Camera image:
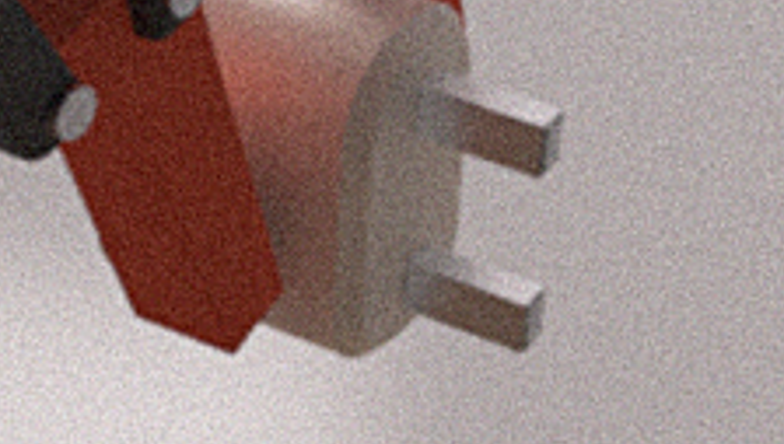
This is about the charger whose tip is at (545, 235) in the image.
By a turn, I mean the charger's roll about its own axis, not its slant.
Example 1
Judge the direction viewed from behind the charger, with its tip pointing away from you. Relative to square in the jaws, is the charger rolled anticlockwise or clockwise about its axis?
Anticlockwise
